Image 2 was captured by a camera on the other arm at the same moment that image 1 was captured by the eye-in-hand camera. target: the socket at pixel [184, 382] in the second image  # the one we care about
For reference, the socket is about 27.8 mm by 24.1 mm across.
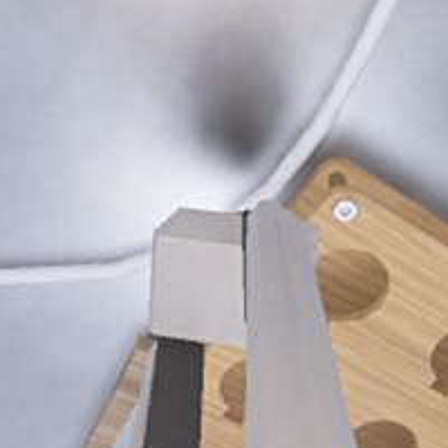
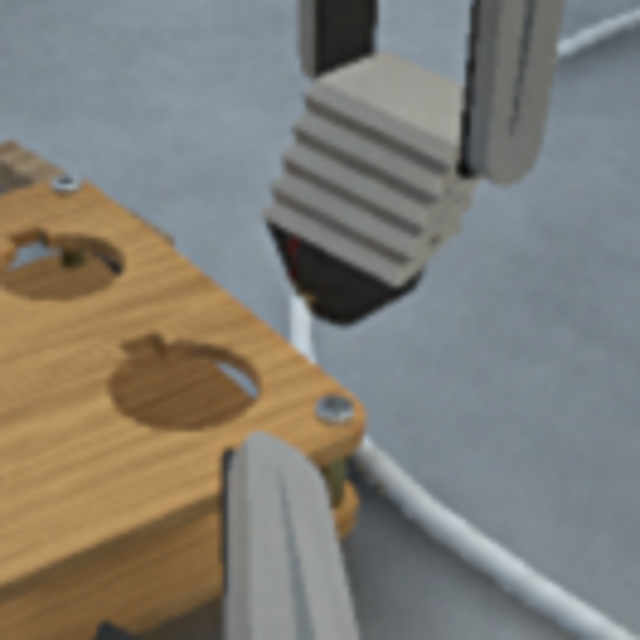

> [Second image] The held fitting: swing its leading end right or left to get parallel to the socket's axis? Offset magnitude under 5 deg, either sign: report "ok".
Right

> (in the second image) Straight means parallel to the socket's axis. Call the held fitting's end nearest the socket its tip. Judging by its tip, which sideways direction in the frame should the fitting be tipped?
Right

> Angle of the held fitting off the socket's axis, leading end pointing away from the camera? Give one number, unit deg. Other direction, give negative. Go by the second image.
-4

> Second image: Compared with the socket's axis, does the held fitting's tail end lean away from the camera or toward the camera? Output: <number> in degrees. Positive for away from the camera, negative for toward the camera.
+4

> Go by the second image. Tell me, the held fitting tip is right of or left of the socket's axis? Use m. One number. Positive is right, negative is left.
+0.024

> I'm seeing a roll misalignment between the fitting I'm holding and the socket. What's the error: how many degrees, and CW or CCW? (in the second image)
29° CCW

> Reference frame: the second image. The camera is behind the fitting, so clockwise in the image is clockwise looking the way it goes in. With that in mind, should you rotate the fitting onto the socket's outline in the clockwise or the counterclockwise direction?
Rotate it in the clockwise direction.

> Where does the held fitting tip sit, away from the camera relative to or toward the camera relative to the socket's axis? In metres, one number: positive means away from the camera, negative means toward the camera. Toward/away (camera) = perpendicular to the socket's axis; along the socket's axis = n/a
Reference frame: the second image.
+0.018

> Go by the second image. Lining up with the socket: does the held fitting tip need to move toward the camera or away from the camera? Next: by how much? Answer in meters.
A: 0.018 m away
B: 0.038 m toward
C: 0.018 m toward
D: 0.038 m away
C
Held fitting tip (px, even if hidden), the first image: (254, 244)
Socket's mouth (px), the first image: (346, 286)
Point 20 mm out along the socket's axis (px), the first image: (356, 329)
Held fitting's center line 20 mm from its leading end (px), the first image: (241, 266)
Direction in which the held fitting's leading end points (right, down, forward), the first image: [0.19, -0.27, 0.95]
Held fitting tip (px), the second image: (331, 310)
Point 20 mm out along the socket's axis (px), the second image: (182, 275)
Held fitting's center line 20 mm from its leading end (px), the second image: (372, 208)
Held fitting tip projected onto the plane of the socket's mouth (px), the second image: (330, 323)
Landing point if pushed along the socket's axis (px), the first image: (253, 239)
